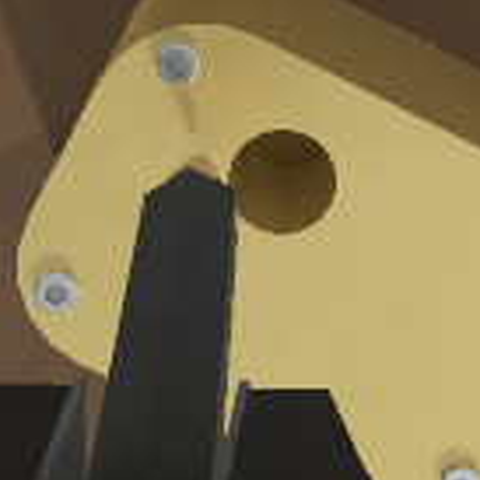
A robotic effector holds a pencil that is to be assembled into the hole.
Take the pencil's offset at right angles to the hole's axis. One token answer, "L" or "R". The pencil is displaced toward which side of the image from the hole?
L
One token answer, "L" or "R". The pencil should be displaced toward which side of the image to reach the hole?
R
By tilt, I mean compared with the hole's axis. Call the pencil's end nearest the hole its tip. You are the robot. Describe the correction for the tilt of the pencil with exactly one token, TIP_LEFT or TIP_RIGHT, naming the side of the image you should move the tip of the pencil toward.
TIP_RIGHT
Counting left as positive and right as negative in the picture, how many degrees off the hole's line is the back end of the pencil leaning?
-3°
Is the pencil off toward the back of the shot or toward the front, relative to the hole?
Toward the front
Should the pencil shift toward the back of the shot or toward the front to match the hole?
Toward the back
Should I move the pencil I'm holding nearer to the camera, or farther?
I should move it farther.
